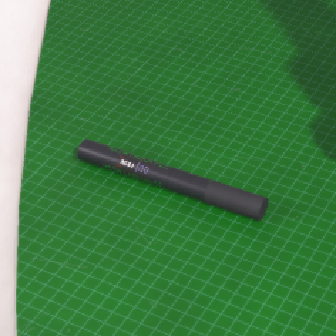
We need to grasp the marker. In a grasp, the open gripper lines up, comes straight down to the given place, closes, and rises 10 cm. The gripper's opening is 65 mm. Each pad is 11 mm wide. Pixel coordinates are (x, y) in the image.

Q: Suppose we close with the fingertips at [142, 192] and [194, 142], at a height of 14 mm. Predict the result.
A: It slips out as the fingers close.
